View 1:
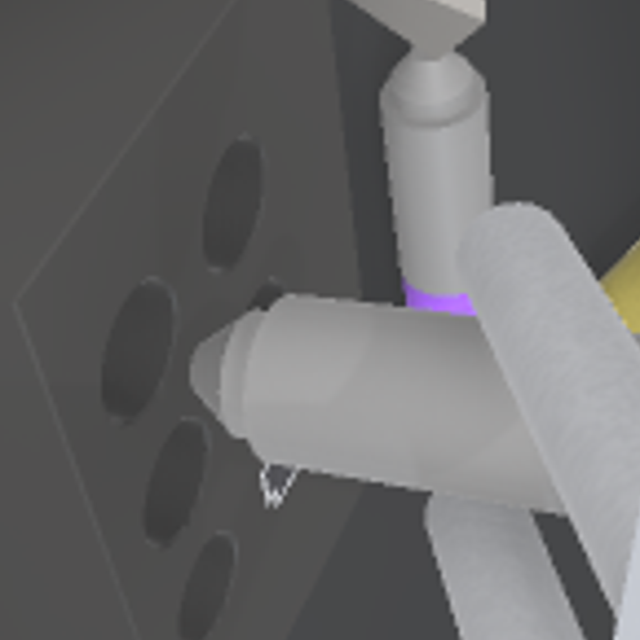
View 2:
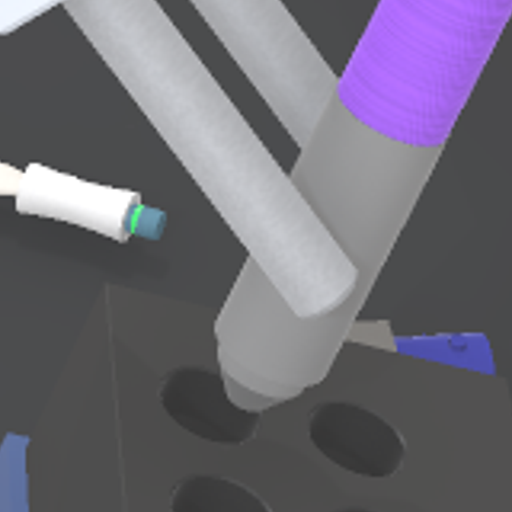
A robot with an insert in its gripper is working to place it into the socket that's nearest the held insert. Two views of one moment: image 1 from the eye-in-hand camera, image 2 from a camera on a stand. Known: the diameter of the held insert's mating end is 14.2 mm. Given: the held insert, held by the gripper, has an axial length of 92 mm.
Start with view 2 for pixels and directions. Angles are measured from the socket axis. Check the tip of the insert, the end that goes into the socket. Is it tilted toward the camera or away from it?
Toward the camera
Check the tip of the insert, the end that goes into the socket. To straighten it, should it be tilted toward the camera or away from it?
Away from it
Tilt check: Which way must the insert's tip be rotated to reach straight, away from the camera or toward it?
The tip must be rotated 7° away from the camera.
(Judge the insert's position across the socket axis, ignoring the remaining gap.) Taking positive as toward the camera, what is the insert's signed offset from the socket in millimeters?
+2.5 mm
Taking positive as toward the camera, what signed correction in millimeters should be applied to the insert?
-2.5 mm
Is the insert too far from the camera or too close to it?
Too close to the camera, by 2.5 mm.
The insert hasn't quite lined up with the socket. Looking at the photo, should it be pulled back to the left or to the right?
It should be pulled back to the left.
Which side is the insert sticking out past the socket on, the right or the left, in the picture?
right
